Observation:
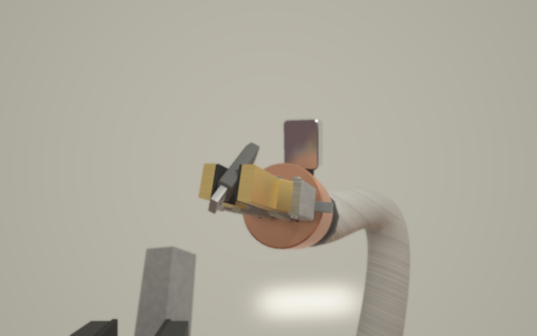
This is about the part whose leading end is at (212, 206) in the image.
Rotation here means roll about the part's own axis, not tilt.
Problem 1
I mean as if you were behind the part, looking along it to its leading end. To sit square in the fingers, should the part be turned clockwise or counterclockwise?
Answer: Clockwise

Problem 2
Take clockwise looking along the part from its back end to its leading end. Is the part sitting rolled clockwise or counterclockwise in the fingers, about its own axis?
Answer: Counterclockwise
